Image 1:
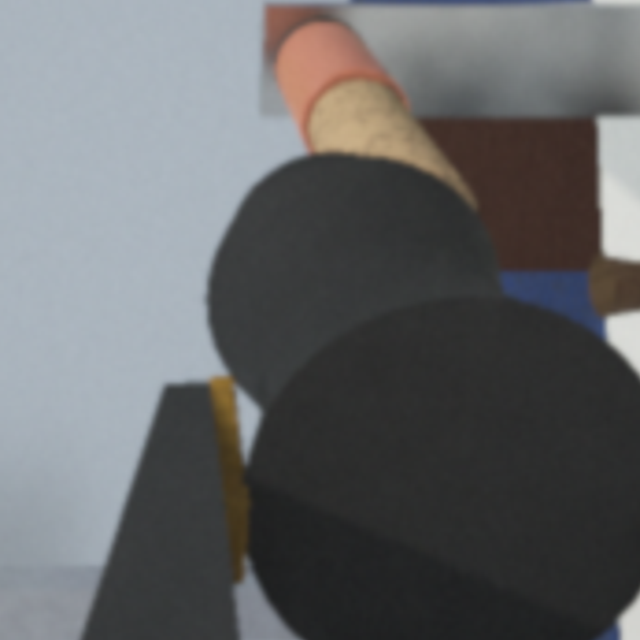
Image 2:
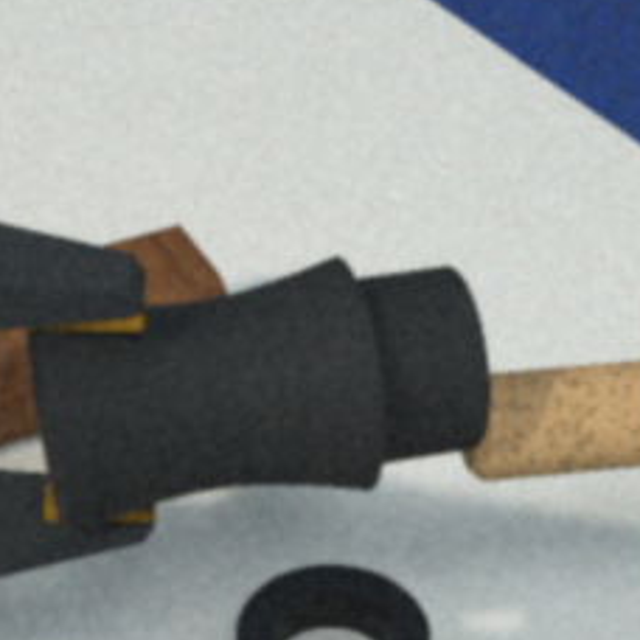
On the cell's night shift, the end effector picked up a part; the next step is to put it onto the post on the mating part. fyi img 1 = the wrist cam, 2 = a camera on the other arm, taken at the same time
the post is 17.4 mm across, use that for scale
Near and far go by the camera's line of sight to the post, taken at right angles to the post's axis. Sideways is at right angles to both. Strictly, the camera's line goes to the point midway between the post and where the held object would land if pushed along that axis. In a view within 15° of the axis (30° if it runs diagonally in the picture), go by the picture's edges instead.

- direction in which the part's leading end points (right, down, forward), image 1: [0.00, -0.23, 0.97]
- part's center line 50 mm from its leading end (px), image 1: (415, 419)
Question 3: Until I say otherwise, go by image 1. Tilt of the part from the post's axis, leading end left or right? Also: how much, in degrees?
left, 3°
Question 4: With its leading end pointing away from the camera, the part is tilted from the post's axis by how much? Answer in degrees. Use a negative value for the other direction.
5
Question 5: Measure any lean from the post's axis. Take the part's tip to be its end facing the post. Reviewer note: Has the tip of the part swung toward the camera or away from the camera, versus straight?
The tip has swung 5° away from the camera.
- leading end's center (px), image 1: (329, 252)
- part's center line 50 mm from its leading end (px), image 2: (145, 404)
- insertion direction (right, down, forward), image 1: [0.00, -0.32, 0.95]
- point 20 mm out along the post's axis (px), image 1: (459, 295)
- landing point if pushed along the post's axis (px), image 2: (469, 357)
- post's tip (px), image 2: (466, 429)
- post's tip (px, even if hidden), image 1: (420, 231)
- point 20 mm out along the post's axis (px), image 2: (343, 440)
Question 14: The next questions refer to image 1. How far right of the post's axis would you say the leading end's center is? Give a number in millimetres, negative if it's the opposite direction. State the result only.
-12.5
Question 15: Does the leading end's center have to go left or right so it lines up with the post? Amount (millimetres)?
right, 12.5 mm
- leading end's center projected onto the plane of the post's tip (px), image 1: (328, 248)
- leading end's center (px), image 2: (460, 358)
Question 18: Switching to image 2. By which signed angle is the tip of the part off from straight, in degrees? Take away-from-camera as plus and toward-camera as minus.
+4°
